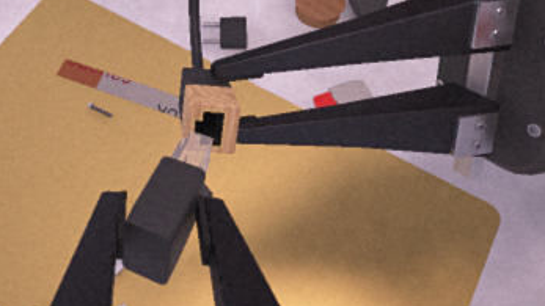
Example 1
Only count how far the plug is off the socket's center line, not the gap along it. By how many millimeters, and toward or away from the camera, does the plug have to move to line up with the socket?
3.4 mm away from the camera.
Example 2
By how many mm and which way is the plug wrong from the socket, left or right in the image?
5.1 mm left
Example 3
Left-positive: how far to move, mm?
-5.1 mm
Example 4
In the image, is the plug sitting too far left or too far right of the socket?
Left
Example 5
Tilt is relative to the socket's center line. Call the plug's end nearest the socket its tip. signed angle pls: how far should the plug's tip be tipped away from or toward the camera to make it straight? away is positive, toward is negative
+7°
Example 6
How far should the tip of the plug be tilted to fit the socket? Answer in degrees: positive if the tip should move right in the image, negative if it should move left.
-25°
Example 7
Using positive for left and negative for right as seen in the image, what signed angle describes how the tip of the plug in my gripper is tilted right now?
-25°
